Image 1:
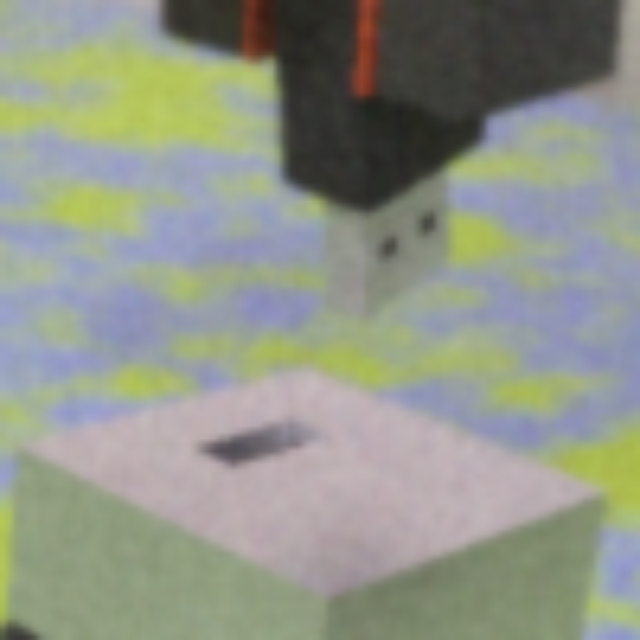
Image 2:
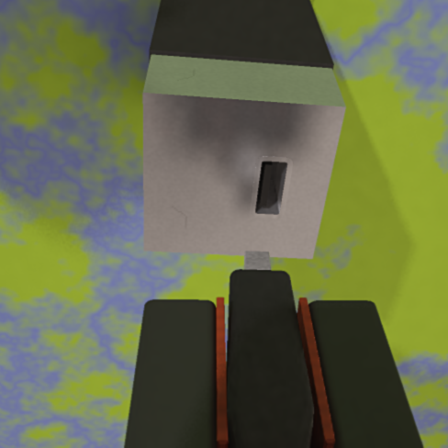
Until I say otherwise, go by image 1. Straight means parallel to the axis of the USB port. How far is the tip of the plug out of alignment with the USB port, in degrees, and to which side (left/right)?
8 degrees, right
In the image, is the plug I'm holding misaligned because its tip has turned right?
Yes
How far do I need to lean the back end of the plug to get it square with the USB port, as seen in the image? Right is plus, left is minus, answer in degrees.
8°
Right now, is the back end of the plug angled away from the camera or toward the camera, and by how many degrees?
Toward the camera, 14 degrees
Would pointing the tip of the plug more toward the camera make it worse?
No
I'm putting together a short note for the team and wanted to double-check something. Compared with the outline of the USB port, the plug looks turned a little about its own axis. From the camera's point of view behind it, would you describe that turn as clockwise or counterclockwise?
Counterclockwise
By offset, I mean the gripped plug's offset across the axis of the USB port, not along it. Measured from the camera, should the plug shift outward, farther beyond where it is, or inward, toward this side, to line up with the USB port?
Inward
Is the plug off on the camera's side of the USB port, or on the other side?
the other side
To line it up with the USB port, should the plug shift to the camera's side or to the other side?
the camera's side
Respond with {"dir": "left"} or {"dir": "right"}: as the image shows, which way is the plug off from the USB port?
{"dir": "right"}
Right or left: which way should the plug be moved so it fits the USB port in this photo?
left
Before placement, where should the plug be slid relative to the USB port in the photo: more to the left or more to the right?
It should be slid more to the left.
